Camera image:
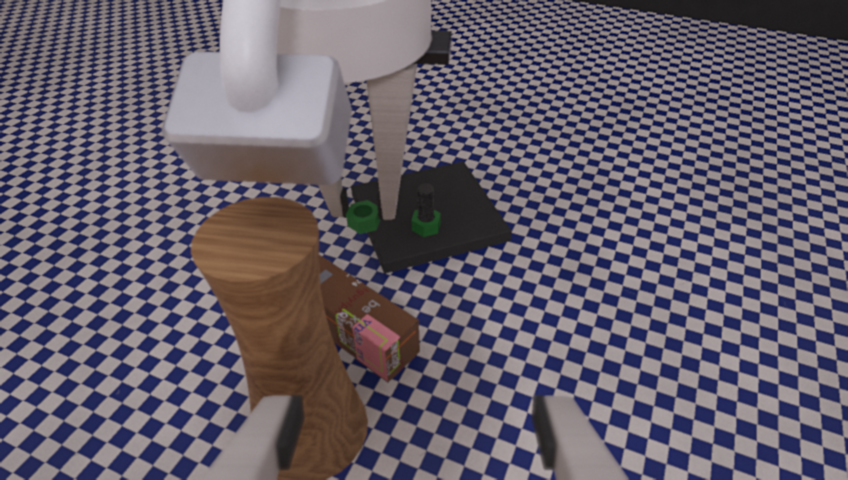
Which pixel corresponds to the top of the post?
(425, 188)

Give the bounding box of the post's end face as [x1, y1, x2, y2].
[417, 183, 433, 193]

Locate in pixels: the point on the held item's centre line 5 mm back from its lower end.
(363, 216)

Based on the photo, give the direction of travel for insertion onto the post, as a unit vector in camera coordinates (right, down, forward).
[0.01, 0.74, 0.67]

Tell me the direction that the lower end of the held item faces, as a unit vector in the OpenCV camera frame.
[0.01, 0.74, 0.67]

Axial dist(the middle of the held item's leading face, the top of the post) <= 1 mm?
yes

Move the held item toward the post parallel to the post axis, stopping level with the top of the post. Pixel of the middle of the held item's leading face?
(364, 223)

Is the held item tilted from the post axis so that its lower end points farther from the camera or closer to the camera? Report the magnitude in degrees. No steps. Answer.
0°

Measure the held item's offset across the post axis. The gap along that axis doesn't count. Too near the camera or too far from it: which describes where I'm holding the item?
Too near the camera.

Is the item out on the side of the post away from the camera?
No

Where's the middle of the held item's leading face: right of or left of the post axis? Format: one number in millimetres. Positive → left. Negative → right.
35.3
